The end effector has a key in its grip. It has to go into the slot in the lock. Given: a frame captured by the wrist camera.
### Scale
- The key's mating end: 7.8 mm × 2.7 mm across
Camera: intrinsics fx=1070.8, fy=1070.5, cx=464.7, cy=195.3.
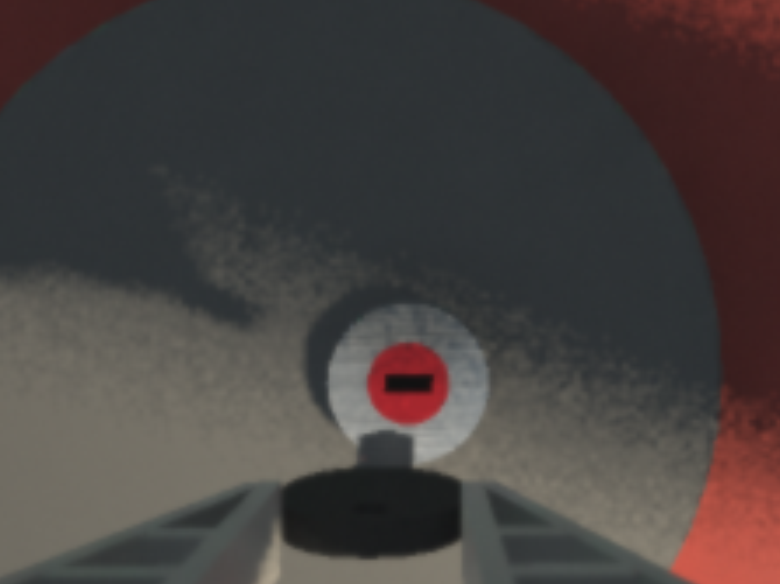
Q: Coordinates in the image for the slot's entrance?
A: (408, 383)

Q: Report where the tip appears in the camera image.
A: (385, 440)

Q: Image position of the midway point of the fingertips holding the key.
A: (372, 521)

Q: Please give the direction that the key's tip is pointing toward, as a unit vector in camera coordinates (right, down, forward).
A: [-0.03, -0.01, 1.00]

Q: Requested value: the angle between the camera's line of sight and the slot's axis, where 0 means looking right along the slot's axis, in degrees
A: 11°

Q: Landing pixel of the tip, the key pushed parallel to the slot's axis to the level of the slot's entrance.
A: (393, 396)

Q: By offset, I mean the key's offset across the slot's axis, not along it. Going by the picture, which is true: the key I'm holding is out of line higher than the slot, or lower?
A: lower

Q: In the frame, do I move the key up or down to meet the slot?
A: up

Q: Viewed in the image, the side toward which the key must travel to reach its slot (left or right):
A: Right
